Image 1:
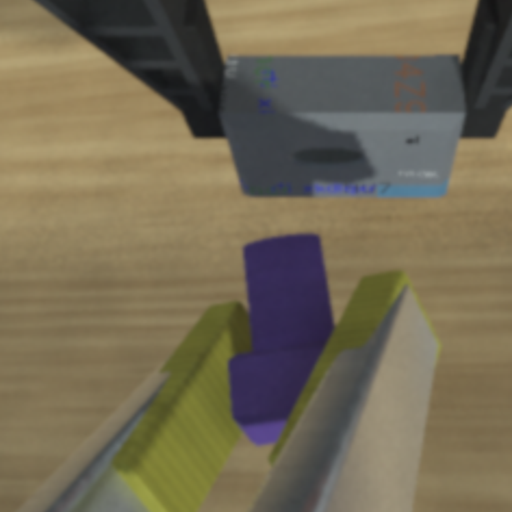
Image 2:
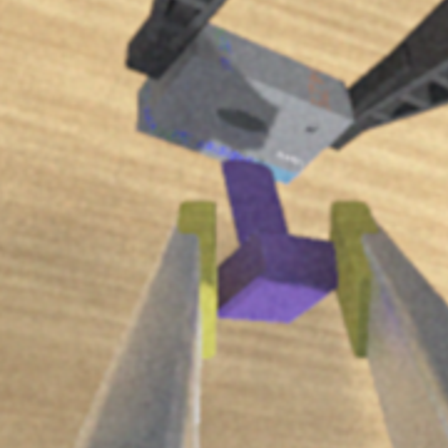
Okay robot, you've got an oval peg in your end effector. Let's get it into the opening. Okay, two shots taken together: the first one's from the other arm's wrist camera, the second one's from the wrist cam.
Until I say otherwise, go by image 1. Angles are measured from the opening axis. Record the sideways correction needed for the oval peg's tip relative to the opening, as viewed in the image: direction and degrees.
Right, 10.0°
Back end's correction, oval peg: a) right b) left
b
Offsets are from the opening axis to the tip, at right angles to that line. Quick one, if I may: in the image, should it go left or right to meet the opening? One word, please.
right
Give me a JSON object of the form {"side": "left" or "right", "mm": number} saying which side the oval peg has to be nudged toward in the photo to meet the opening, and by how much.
{"side": "right", "mm": 7.5}
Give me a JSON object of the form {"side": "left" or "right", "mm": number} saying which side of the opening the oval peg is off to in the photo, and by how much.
{"side": "left", "mm": 7.5}
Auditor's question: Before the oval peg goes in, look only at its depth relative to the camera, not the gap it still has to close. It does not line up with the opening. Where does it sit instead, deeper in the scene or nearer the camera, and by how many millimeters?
Nearer the camera, 9.0 mm
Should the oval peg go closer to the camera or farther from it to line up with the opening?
Farther
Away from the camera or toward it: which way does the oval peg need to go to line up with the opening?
away
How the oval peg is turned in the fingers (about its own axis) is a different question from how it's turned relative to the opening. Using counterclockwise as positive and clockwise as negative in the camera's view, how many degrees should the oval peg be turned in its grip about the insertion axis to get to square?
+32.4°
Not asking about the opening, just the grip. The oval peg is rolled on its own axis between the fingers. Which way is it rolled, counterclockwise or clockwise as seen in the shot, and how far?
Clockwise, 32.4°
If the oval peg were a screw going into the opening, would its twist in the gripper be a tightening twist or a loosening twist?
It would be a tightening twist of 32.4 degrees.
